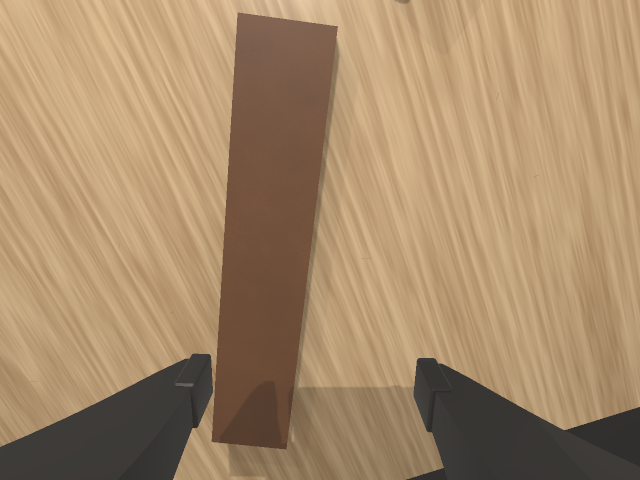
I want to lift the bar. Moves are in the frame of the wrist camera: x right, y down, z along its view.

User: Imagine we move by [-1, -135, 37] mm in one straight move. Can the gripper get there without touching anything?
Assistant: Yes.

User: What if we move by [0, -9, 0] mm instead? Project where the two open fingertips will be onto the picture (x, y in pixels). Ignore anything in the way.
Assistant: [212, 344] and [414, 348]

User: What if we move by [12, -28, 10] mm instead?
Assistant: [259, 276] and [444, 280]

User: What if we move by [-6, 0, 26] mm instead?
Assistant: [217, 347] and [380, 350]

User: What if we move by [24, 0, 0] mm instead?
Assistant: [293, 373] and [495, 377]

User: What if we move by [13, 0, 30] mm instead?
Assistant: [270, 344] and [428, 347]

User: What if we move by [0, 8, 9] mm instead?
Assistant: [220, 389] and [407, 392]

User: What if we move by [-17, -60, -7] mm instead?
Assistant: [141, 166] and [358, 172]
